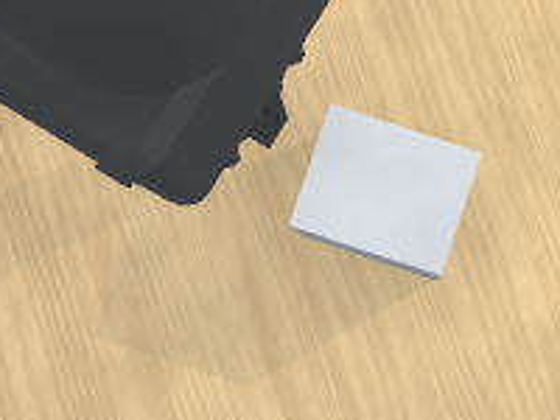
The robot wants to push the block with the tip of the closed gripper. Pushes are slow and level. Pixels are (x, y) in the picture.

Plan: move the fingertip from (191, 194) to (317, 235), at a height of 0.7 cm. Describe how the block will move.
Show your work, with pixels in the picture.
In the picture, it goes mostly right.
The center of mass is at (385, 196). Projected to the push's height, it's at (386, 201).
The push's line passes below the center of mass.
Pushing right, below the center of mass, turns it counterclockwise.
Answer: It slides, and turns counterclockwise by about 15° (seen from above).
